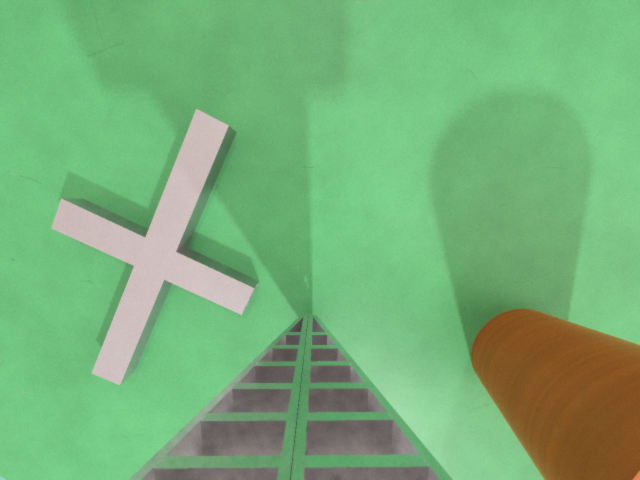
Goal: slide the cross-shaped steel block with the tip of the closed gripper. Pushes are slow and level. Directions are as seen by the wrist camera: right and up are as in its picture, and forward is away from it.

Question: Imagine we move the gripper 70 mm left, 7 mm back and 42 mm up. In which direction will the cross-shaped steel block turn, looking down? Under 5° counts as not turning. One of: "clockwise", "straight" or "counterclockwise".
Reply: counterclockwise
